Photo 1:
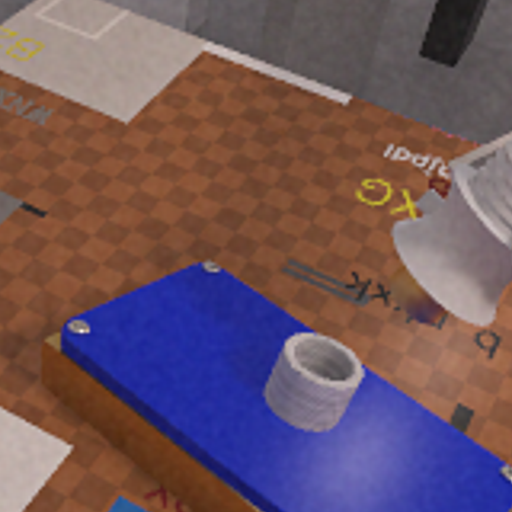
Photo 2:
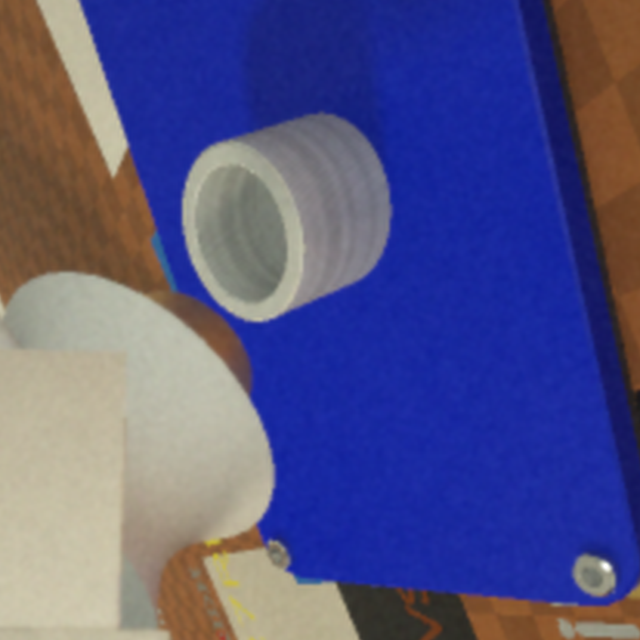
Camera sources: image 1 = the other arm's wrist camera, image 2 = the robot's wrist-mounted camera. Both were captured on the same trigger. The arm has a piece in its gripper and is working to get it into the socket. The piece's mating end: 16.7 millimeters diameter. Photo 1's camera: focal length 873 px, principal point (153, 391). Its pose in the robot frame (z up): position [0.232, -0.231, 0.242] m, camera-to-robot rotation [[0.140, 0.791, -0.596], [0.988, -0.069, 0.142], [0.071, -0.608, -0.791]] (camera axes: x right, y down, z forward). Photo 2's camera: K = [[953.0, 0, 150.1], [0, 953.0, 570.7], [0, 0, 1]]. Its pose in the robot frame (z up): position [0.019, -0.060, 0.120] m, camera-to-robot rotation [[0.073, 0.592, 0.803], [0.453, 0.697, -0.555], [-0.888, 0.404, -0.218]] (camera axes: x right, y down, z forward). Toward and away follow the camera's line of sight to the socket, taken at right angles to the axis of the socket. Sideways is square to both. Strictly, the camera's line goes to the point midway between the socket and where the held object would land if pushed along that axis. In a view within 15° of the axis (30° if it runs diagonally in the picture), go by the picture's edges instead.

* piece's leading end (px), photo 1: (411, 300)
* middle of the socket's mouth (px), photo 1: (324, 358)
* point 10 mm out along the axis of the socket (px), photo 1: (338, 329)
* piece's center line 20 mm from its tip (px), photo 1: (470, 248)
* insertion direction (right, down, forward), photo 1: [-0.25, 0.73, 0.63]
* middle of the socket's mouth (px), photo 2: (237, 236)
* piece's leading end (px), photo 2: (189, 354)
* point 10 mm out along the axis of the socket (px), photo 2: (178, 258)
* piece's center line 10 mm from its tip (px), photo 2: (138, 410)
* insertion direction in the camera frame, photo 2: [0.77, -0.44, 0.46]
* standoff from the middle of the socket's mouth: 21.6 mm
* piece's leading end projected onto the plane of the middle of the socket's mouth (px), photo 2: (326, 294)
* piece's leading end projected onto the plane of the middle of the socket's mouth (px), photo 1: (376, 363)

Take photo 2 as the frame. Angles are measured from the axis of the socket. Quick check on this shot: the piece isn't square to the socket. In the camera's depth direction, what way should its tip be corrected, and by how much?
Toward the camera, 7°

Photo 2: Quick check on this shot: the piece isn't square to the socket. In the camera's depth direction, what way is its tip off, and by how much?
Away from the camera, 7°

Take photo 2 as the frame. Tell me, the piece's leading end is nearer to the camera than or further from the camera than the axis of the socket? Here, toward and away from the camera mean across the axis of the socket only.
nearer

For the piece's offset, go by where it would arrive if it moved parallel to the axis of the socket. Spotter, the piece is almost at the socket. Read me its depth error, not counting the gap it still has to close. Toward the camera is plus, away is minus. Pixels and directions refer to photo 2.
+11.8 mm
